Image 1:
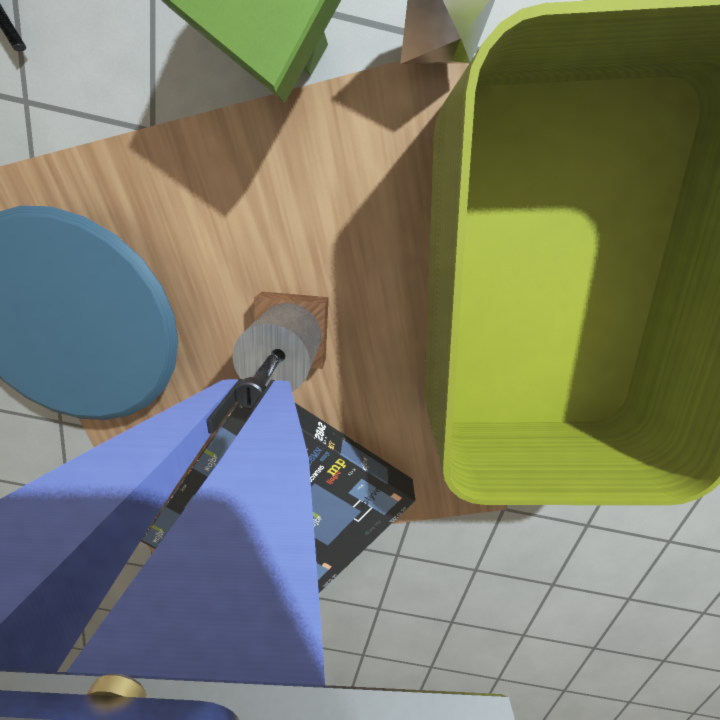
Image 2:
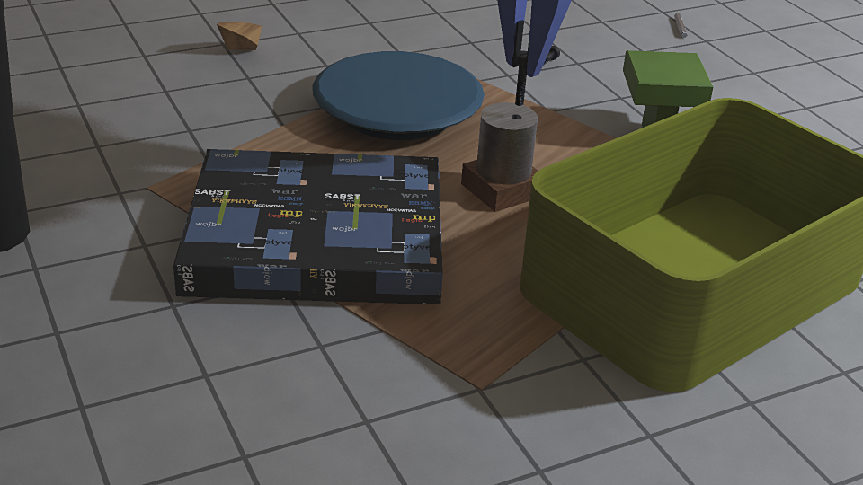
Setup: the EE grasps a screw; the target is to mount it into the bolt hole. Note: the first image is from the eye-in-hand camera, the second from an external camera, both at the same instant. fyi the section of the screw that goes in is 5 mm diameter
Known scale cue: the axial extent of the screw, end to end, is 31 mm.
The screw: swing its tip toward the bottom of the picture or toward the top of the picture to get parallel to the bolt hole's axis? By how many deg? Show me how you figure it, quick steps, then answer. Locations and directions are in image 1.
Tip at (273, 360)
30 mm back along its center line: (249, 394)
If it were straight, that would be at (249, 394)
The difference has a component of 0.0 px toward the bottom of the picture
At about 2.8 px/mm, that's 0.0 / 2.8 = 0.0 mm
Its tail end leans asin(0.0 / 30) = 0° that way
=> 0°
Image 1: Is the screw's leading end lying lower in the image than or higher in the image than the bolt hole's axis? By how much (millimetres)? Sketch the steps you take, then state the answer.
Tip at (273, 360), bolt hole at (278, 355)
Gap along the axis ≈ 7.8 mm
Pushed straight in, it lands at (278, 352)
Its miss has a component of 2.7 px toward the top of the picture
Scale that way ≈ 2.26 px/mm
Offset = 2.7 / 2.26 = 1.2 mm
=> 1.2 mm higher
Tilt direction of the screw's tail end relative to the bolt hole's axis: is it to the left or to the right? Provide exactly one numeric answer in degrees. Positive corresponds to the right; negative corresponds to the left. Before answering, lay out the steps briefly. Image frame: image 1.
Tip at (273, 360)
30 mm back along its center line: (249, 394)
If it were straight, that would be at (249, 394)
The difference has a component of 0.0 px to the left
At about 3.07 px/mm, that's 0.0 / 3.07 = 0.0 mm
Its tail end leans asin(0.0 / 30) = 0° that way
=> 0
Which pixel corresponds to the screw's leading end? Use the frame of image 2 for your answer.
(519, 104)
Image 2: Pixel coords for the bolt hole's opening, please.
(516, 116)
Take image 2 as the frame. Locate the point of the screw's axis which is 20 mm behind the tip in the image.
(522, 72)
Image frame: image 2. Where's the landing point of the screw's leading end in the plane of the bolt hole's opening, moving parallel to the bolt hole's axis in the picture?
(518, 116)
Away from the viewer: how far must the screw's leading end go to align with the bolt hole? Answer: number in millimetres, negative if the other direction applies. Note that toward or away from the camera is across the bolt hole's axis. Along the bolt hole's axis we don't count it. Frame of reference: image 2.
-0.8
